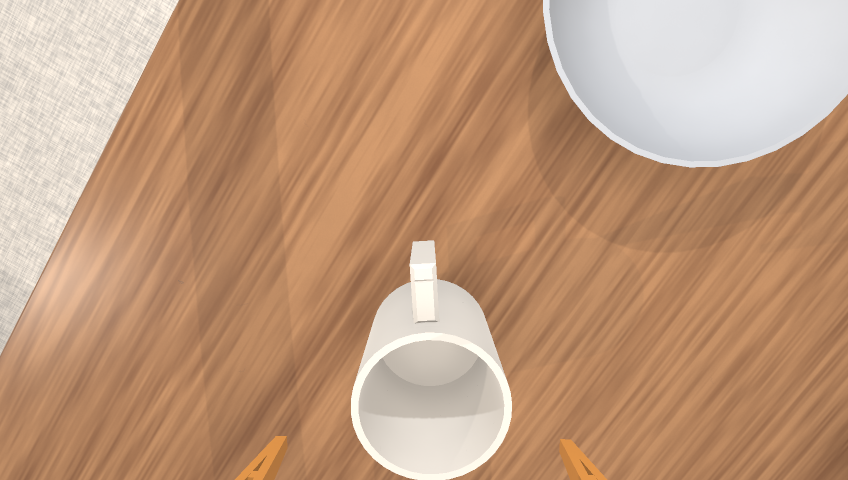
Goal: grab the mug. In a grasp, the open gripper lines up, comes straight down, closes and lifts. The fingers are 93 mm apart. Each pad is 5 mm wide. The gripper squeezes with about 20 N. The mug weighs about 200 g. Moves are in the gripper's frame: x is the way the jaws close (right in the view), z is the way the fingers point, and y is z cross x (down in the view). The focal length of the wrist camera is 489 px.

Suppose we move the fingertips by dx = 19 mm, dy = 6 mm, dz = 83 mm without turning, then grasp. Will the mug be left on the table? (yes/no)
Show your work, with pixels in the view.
Open fingertips: (370, 357) and (552, 359)
Their height above the table: 57 mm
Way in: a finger hits the mug at (362, 382).
Answer: yes
